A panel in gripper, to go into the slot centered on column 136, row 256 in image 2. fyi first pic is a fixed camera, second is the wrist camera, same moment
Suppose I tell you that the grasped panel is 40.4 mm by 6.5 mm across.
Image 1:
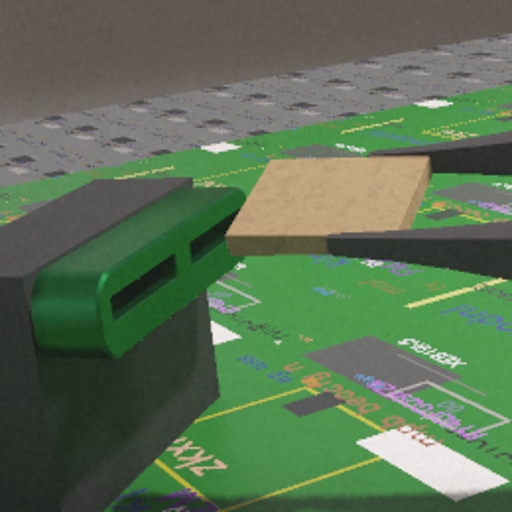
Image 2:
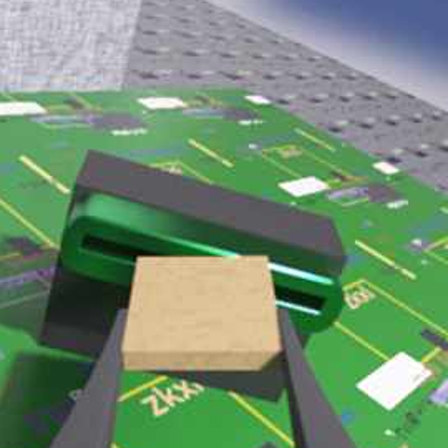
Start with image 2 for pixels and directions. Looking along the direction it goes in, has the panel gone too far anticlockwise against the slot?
Yes
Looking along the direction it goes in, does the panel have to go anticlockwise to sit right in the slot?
No
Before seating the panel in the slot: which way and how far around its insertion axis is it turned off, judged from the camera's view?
counterclockwise 17°
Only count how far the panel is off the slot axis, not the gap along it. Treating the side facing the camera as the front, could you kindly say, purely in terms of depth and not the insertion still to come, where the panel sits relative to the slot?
In front of it
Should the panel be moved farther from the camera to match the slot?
Yes
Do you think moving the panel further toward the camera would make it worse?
Yes
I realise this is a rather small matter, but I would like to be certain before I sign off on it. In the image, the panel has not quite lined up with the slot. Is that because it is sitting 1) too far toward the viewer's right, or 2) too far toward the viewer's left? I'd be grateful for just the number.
1
